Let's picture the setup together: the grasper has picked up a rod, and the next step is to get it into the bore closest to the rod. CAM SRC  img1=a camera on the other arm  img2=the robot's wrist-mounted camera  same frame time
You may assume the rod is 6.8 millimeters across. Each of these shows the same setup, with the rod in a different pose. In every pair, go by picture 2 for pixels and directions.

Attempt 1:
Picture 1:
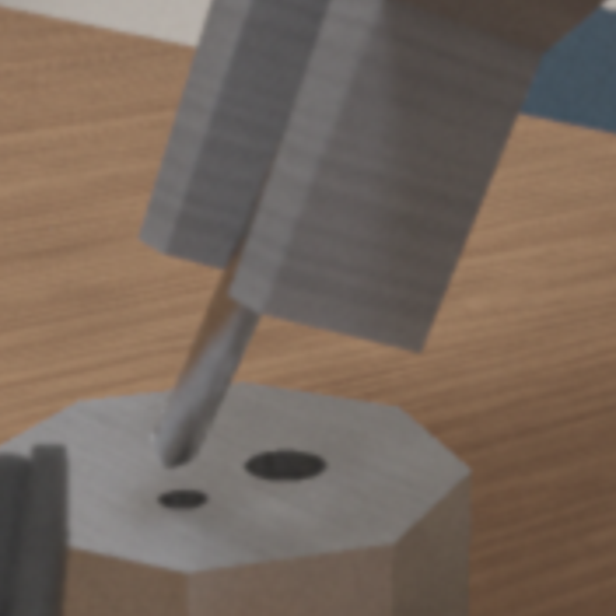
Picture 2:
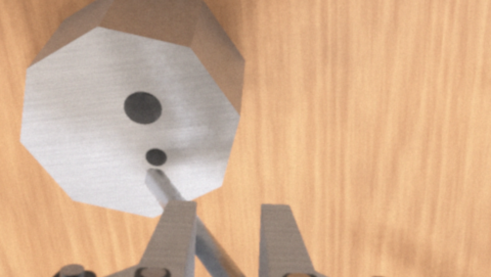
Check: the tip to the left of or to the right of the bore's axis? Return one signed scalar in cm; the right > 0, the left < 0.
-0.08

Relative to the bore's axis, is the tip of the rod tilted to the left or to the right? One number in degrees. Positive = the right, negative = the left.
-32
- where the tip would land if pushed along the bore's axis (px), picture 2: [152, 160]
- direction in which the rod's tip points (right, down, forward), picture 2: [-0.50, -0.31, 0.81]

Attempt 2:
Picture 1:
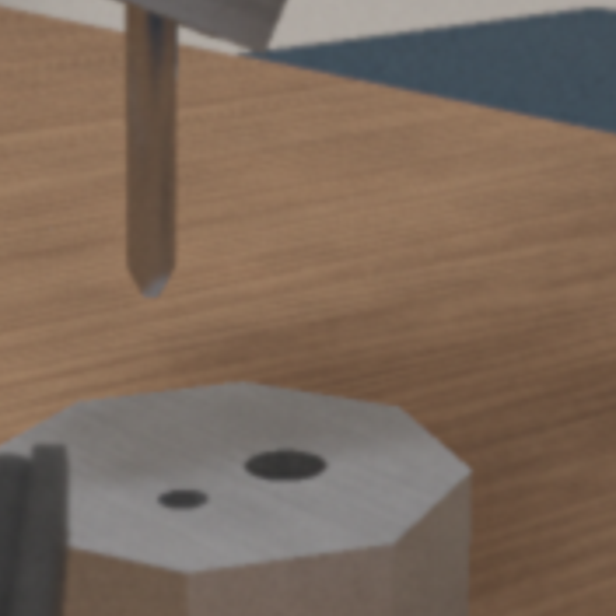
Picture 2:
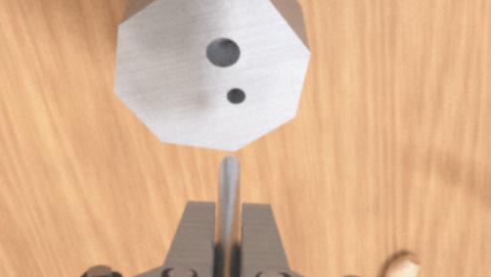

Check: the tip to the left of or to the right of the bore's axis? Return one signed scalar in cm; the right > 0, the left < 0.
-0.13

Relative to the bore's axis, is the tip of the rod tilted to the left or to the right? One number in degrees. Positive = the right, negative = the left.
0
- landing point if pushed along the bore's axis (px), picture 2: [232, 103]
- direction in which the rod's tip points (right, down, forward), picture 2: [0.03, -0.42, 0.91]
